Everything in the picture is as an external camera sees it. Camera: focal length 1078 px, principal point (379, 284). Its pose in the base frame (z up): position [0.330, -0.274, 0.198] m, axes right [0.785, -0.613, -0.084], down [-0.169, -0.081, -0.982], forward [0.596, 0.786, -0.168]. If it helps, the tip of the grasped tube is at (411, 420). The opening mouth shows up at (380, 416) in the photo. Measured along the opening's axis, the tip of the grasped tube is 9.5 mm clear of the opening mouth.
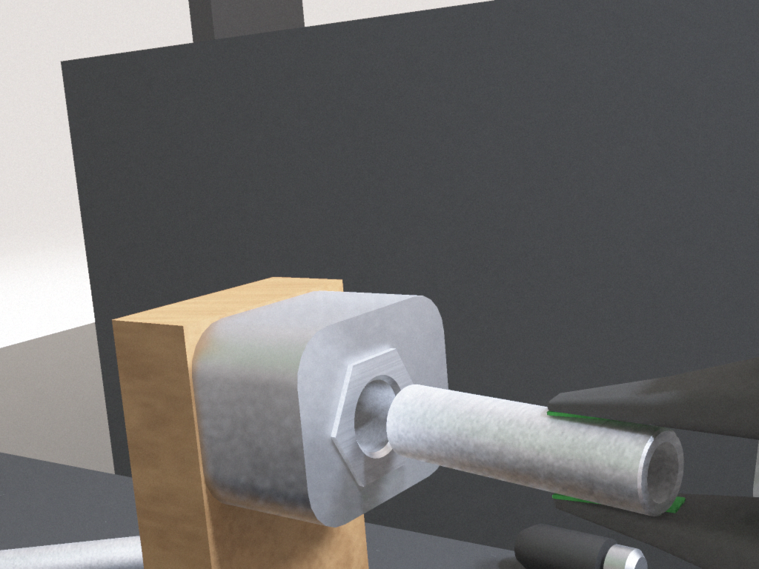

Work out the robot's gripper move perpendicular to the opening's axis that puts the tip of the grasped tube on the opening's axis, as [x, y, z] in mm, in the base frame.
[0.0, 0.0, 0.0]

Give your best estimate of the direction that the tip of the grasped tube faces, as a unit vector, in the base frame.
[-0.14, 0.99, 0.01]

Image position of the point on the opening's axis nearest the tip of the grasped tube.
(411, 420)

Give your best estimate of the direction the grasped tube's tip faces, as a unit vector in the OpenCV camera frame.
[-0.72, -0.06, 0.69]

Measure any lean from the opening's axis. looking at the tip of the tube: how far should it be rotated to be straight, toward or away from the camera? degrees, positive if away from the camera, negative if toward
-7°

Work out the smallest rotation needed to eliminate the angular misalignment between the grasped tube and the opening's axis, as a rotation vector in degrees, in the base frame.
[0, 0, 7]

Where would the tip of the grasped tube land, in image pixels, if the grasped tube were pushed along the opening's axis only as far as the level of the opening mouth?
(380, 416)

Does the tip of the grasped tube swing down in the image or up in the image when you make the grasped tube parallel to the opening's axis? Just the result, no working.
down

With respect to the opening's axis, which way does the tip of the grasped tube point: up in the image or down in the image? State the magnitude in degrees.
3° up

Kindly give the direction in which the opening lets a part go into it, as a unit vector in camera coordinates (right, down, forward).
[-0.80, -0.03, 0.60]

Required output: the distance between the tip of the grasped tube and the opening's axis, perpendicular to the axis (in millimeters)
0.0
